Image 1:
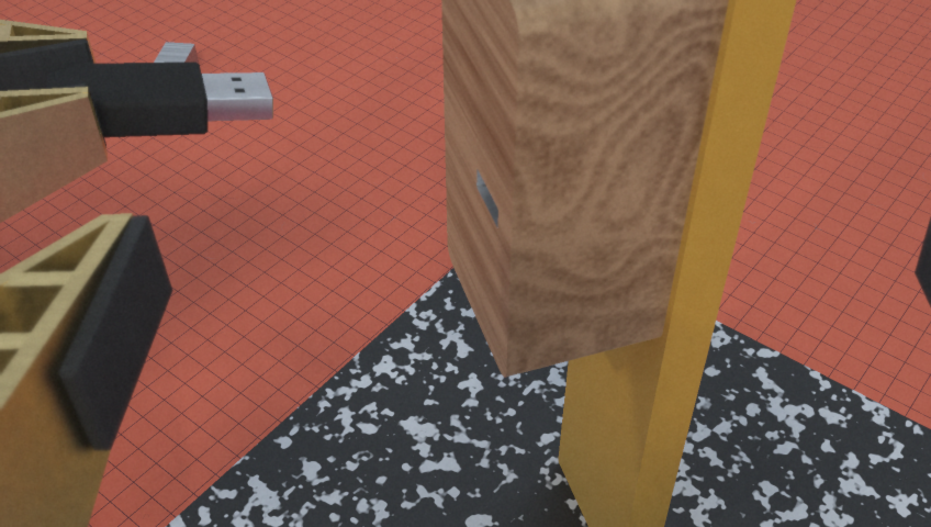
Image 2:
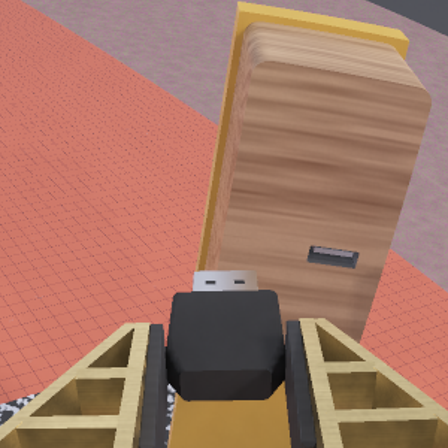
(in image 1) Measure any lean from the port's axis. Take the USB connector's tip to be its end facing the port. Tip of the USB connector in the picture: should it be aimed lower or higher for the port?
higher

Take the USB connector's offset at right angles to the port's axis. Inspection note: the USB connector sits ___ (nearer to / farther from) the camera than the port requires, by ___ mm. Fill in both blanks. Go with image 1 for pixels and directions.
Farther from, 15.5 mm

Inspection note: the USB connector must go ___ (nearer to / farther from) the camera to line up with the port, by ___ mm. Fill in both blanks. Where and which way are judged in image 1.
Nearer to, 15.5 mm

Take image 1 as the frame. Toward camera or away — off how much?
15.5 mm away from the camera.

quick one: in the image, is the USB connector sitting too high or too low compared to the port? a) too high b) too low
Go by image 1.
a

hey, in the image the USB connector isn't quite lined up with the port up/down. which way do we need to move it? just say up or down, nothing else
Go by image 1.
down

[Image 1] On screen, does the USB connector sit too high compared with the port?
Yes

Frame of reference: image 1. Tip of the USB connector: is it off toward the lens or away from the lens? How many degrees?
Away from the lens, 4°
